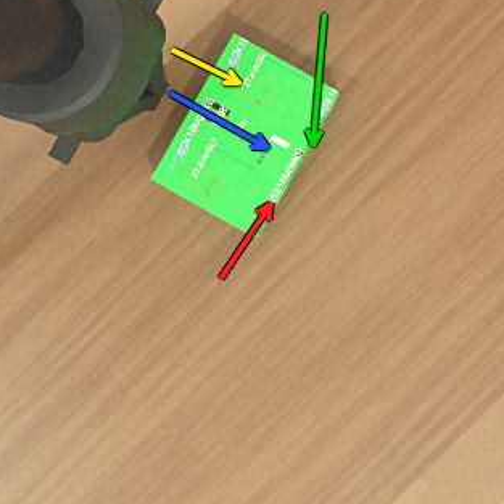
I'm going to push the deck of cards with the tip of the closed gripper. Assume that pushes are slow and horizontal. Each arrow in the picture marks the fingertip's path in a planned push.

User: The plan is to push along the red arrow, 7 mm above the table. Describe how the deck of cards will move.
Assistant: It slides, and turns counterclockwise by about 15° (seen from above).
